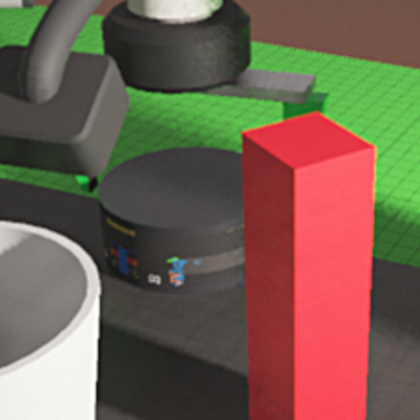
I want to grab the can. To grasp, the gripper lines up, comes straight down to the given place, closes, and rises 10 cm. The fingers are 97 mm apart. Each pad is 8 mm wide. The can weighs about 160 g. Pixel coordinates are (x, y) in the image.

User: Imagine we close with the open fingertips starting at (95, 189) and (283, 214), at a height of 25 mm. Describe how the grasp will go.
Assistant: It's held firmly, and lifts cleanly.
